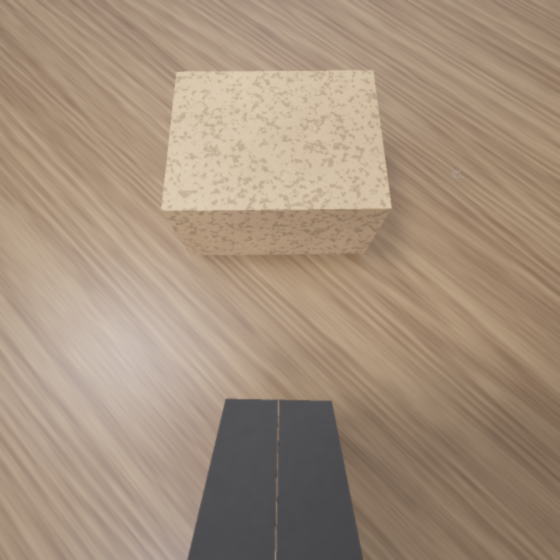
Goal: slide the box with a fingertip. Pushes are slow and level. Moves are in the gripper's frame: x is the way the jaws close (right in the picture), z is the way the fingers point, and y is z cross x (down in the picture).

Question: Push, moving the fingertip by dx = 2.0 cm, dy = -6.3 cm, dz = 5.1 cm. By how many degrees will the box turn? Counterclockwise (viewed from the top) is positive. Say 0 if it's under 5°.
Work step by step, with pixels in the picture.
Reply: The push goes from (278, 418) to (343, 161).
In the picture, it goes mostly up.
The center of mass is at (276, 168). Projected to the push's height, it's at (276, 155).
The push's line passes right of the center of mass.
Pushing up, right of the center of mass, turns it counterclockwise.
Answer: 24
